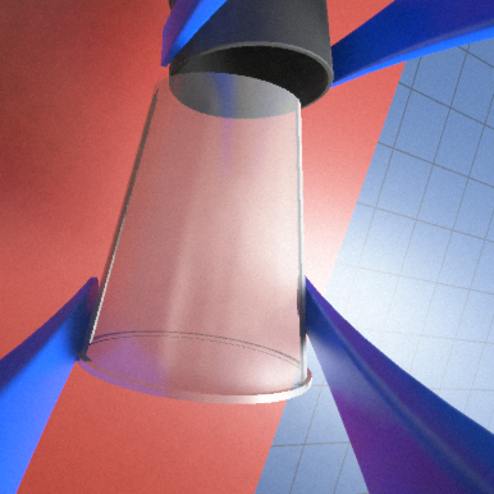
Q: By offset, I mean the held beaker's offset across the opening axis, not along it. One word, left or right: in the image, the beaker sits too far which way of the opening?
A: left
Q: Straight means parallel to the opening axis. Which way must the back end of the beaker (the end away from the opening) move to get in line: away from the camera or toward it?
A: Toward it
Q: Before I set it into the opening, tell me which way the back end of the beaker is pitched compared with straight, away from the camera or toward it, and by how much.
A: Away from the camera by 6°
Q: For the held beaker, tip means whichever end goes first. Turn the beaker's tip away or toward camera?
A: away
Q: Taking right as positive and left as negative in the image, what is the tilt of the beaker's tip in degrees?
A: 8°
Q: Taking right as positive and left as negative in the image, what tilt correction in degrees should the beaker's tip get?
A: -8°
